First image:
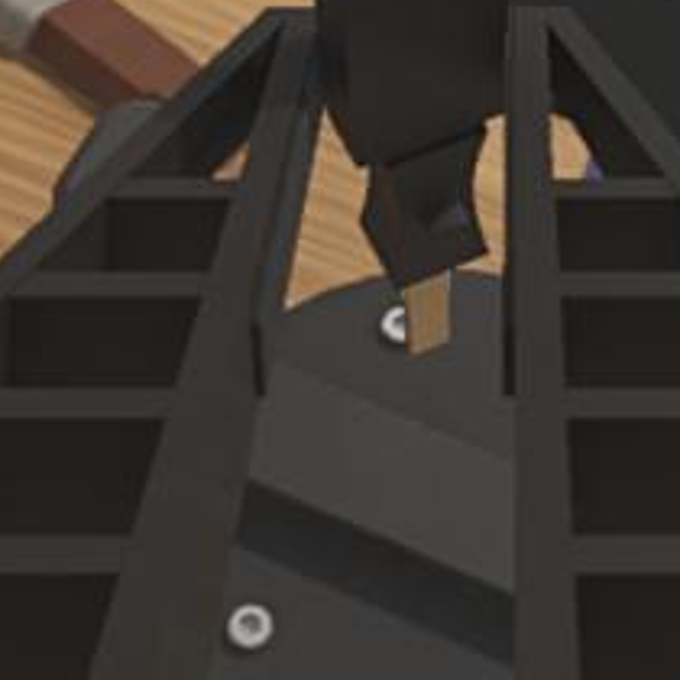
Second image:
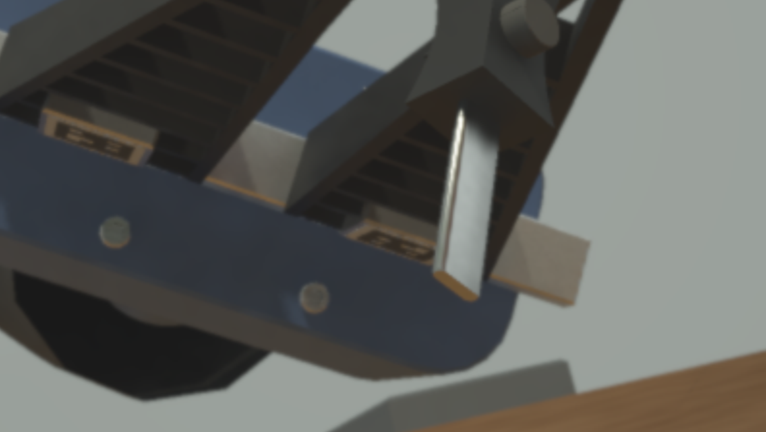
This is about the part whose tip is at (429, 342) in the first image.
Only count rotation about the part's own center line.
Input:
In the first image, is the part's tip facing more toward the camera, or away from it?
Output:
away
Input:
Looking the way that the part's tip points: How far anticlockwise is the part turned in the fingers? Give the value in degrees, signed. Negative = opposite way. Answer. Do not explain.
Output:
+26
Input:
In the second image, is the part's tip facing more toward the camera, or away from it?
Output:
toward
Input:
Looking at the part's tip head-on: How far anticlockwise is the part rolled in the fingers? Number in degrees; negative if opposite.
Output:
-26
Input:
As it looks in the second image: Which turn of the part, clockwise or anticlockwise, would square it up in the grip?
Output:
anticlockwise
